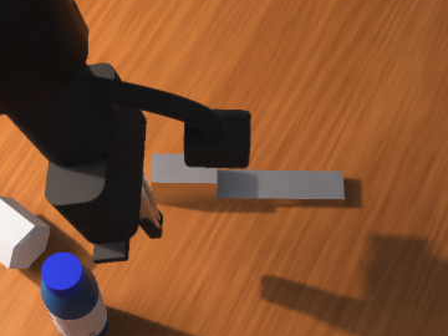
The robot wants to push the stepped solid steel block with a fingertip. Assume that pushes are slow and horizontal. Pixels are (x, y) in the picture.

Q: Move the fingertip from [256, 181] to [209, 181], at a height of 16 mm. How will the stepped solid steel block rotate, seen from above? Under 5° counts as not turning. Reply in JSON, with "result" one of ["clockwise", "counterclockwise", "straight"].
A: {"result": "straight"}
